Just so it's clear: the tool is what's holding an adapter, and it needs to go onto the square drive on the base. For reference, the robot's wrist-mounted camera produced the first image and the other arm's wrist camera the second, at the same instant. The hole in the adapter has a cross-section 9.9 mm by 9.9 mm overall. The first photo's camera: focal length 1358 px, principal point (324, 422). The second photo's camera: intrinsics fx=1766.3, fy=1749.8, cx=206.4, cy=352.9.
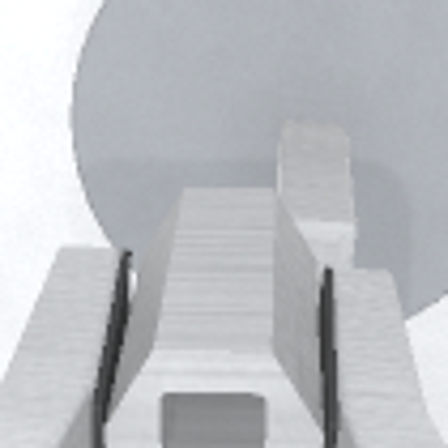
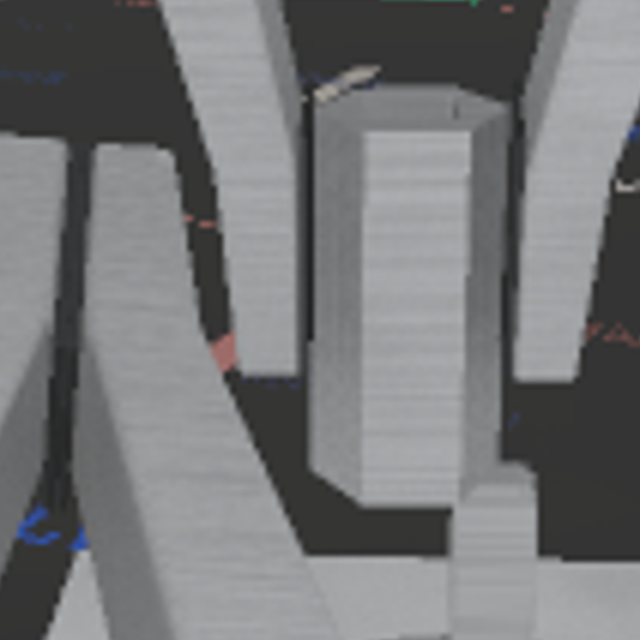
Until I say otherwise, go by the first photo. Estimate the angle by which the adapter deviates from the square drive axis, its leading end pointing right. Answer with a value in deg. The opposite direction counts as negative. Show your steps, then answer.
Leading end at (229, 259)
30 mm back along its center line: (219, 373)
If it were straight, that would be at (217, 373)
The difference has a component of 1.6 px right
At about 9.71 px/mm, that's 1.6 / 9.71 = 0.2 mm
Its back end leans asin(0.2 / 30) = 0° that way
Answer: 0
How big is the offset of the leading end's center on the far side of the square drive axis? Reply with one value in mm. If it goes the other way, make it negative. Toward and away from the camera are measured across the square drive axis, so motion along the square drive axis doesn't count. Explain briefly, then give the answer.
The first photo: leading end at (229, 259), square drive at (314, 262)
The second photo: leading end at (404, 470), square drive at (494, 474)
Let g be the gap along the axis, d the offset away from the first photo's camera, and s the offset to the right in the first photo
s ≈ -10.4 mm
In the first photo it looks -0.7 mm out along the axis: 0.39 g + 0.92 d + 0.07 s = -0.7
In the second photo it looks 0.0 mm out along the axis: 0.9 g - 0.44 d + 0.05 s = 0.0
Solving: g = 0.5 mm, d = -0.2 mm
Answer: -0.2
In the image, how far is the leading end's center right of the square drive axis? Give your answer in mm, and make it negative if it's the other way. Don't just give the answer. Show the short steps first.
Leading end at (229, 259), square drive at (314, 262)
Gap along the axis ≈ 0.6 mm
Pushed straight on, it lands at (230, 257)
Its miss has a component of 84.7 px left
Scale that way ≈ 8.14 px/mm
Offset = 84.7 / 8.14 = 10.4 mm
Answer: -10.4
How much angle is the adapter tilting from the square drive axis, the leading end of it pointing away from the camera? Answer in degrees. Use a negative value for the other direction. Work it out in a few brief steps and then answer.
Leading end at (229, 259)
30 mm back along its center line: (219, 373)
If it were straight, that would be at (217, 373)
The difference has a component of 0.1 px away from the camera
At about 8.58 px/mm, that's 0.1 / 8.58 = 0.0 mm
Its back end leans asin(0.0 / 30) = 0° that way
Answer: 0
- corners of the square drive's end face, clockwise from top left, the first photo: (286, 230), (349, 236), (342, 294), (280, 288)
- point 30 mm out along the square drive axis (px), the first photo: (318, 376)
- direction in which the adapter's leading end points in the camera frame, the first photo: [-0.02, -0.50, 0.87]
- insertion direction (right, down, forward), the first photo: [-0.02, -0.50, 0.87]
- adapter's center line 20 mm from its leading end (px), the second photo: (407, 310)
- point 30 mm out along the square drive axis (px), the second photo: (502, 229)
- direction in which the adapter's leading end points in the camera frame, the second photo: [0.03, 0.92, 0.38]
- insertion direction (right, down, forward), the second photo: [0.03, 0.92, 0.38]
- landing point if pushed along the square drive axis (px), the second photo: (404, 474)
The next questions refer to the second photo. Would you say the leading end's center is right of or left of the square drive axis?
left
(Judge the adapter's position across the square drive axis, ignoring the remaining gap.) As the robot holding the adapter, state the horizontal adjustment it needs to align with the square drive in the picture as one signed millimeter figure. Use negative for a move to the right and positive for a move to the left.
-10.4 mm
